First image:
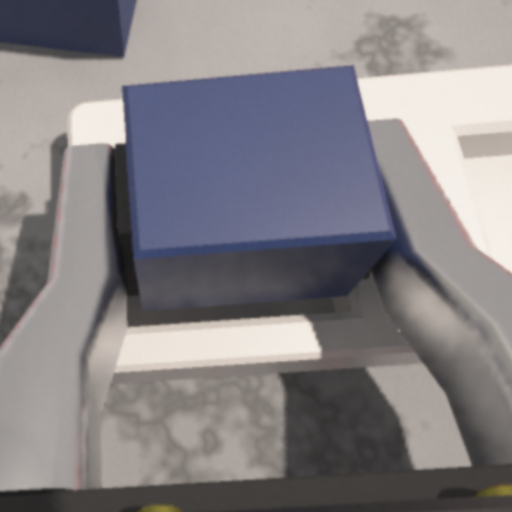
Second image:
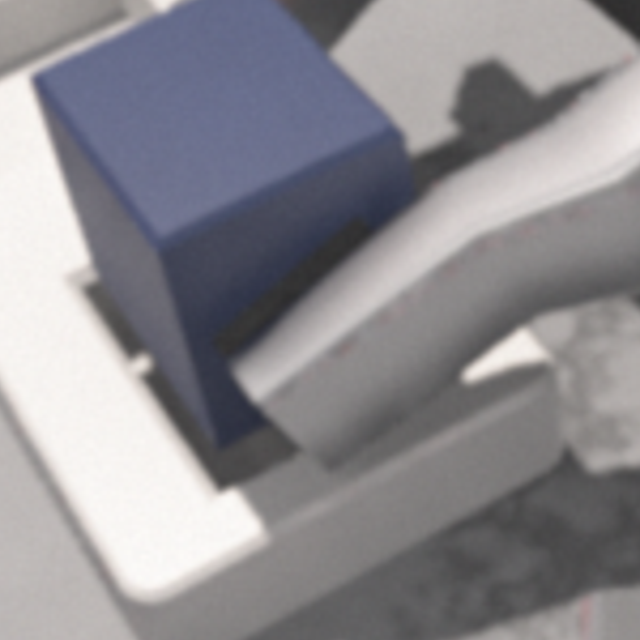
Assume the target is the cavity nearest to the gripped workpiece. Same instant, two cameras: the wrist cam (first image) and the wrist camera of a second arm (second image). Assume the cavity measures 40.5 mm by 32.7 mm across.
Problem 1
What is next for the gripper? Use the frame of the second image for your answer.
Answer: It's lined up and straight, so guide it straight in.
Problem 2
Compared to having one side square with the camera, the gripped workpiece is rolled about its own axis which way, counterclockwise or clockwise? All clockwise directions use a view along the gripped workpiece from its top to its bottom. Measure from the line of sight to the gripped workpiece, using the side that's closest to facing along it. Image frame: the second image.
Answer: counterclockwise
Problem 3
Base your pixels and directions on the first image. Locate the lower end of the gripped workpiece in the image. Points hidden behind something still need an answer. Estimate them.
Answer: (233, 230)
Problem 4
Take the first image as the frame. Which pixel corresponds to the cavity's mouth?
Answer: (226, 230)
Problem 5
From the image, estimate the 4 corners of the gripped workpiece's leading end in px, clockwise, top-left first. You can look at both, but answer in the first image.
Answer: (137, 173), (312, 159), (339, 292), (148, 306)
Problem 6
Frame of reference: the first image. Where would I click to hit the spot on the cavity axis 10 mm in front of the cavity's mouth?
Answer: (230, 211)
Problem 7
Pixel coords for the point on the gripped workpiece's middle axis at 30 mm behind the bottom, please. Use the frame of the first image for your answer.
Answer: (248, 162)
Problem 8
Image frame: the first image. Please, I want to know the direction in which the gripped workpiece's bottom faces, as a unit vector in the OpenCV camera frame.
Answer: [0.09, 0.44, 0.90]
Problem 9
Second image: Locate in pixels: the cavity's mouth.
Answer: (263, 313)
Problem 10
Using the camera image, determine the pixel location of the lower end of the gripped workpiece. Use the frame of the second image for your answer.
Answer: (258, 306)
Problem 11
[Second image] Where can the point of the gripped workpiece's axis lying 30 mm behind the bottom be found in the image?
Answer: (210, 115)
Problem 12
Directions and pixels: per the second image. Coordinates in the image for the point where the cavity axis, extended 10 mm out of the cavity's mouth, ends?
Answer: (247, 254)
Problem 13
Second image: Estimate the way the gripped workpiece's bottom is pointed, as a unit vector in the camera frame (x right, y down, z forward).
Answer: [0.05, 0.55, 0.83]
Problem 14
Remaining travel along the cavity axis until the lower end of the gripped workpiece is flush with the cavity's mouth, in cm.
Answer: 0.02 cm
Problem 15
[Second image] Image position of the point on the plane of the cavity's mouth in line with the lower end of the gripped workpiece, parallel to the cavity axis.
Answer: (258, 307)
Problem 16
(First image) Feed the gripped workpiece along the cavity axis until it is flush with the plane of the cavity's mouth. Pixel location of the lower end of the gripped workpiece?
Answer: (233, 230)
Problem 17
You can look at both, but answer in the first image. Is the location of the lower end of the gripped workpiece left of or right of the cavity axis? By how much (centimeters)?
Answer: right, 0.12 cm
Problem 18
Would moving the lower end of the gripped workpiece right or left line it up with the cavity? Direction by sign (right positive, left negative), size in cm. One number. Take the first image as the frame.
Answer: -0.12
